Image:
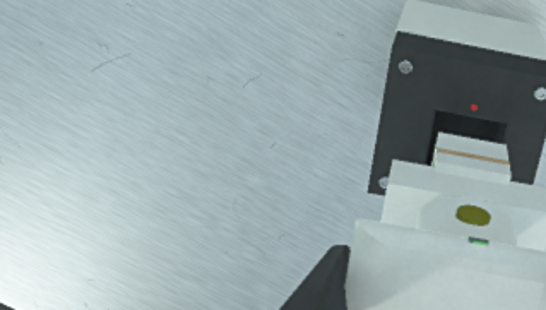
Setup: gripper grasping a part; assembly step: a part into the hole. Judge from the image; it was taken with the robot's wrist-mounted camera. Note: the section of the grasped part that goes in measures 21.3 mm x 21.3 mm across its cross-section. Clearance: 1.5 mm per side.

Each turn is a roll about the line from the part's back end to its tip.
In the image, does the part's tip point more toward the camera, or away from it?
away
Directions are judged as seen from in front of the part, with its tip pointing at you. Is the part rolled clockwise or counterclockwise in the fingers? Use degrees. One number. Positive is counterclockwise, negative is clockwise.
+15
